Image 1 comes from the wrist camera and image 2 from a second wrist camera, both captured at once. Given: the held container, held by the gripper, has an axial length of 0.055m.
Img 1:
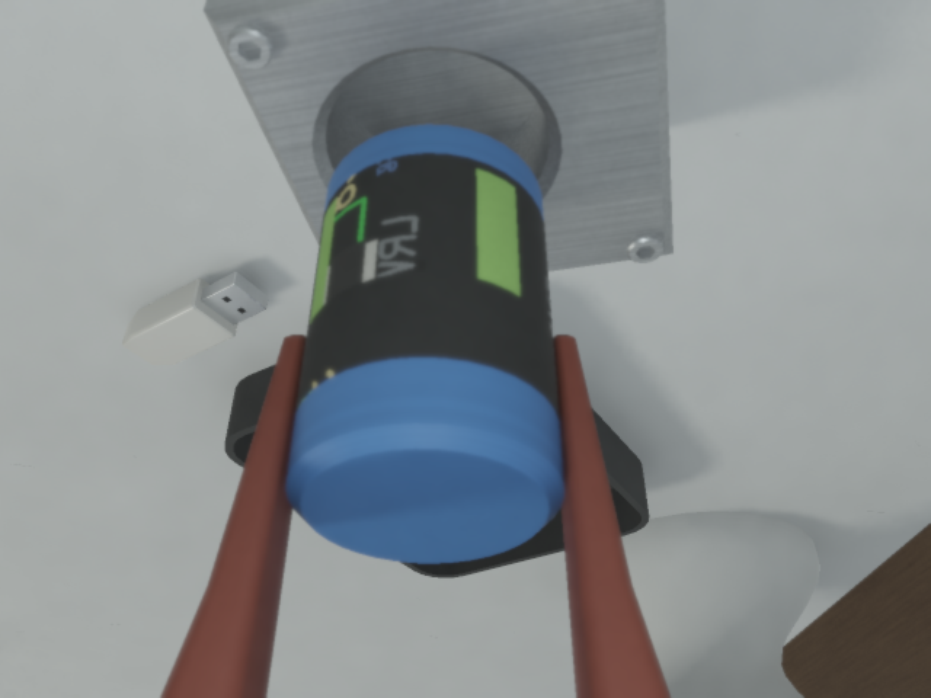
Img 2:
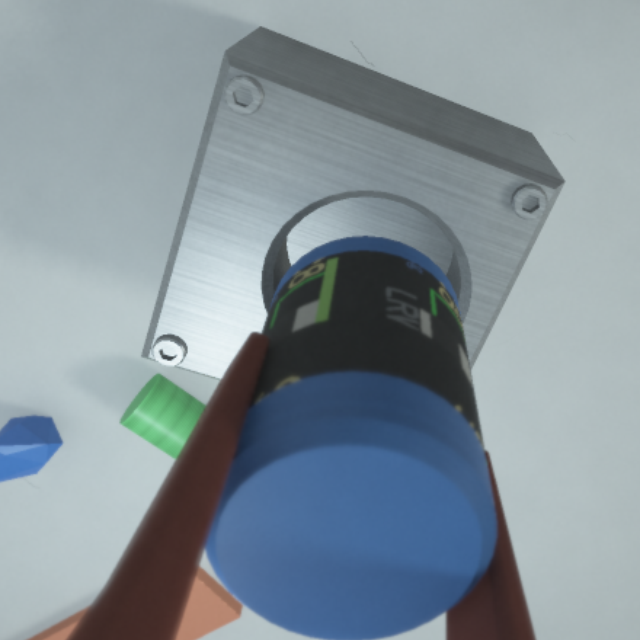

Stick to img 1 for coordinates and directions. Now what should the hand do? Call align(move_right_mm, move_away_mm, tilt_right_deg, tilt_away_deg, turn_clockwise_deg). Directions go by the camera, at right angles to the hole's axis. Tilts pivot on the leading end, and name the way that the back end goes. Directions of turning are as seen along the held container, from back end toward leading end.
align(0.2, -0.2, 0, 0, 0)
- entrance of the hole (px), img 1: (437, 156)
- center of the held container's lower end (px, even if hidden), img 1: (435, 203)
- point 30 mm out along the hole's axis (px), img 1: (433, 291)
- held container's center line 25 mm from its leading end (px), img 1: (431, 324)
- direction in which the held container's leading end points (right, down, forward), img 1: [0.00, -0.80, 0.61]
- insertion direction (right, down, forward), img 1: [0.00, -0.79, 0.61]
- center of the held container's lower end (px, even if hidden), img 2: (366, 317)
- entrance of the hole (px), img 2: (367, 290)
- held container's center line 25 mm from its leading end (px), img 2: (360, 398)
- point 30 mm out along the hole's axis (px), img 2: (360, 375)
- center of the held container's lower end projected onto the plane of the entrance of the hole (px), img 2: (368, 289)
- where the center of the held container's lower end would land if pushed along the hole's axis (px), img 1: (436, 156)
